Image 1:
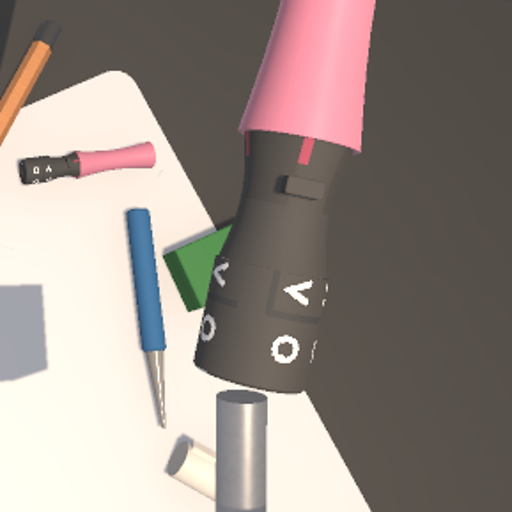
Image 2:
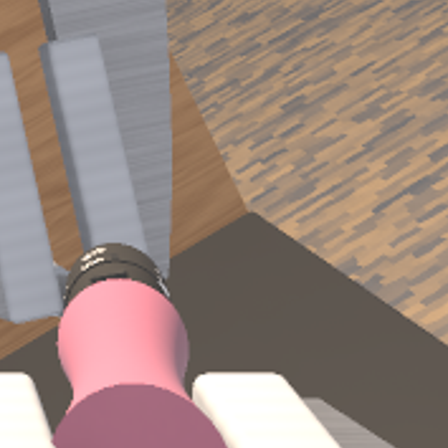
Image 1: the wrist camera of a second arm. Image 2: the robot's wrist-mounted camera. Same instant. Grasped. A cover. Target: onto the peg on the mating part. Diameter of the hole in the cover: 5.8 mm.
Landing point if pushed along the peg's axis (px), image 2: x=109, y=290

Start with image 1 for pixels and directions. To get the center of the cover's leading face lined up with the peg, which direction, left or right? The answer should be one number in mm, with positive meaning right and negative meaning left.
-1
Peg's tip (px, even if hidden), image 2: x=115, y=330

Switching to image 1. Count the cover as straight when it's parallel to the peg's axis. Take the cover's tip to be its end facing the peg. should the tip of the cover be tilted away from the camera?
yes
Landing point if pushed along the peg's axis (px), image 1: x=247, y=409
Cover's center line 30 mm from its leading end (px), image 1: x=310, y=84
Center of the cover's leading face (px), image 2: x=115, y=293
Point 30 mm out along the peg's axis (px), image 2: x=189, y=381
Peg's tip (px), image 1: x=241, y=396
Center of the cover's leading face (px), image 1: x=248, y=377

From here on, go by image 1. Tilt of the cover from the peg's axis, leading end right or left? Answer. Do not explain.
Left
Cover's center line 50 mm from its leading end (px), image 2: x=133, y=431

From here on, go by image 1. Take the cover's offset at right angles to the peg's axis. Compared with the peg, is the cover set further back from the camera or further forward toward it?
Further forward

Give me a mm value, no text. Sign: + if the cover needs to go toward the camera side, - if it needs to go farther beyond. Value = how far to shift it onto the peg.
-4
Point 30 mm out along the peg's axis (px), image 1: x=243, y=111

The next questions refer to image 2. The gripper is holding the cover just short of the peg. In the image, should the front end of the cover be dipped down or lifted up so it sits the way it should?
down

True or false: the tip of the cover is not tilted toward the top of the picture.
False
